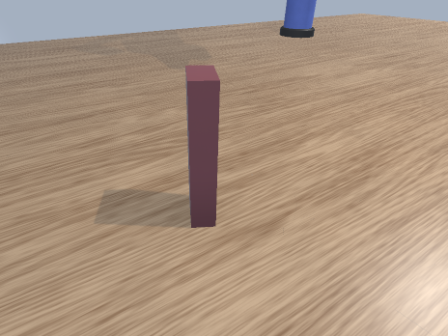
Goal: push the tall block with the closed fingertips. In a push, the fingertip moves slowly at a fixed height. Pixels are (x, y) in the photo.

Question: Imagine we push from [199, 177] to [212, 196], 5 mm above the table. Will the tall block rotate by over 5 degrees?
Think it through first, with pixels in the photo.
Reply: In the photo, it goes mostly down.
The center of mass is at [201, 151]. Projected to the push's height, it's at [201, 205].
The push's line passes right of the center of mass.
Pushing down, right of the center of mass, turns it clockwise.
Answer: Yes
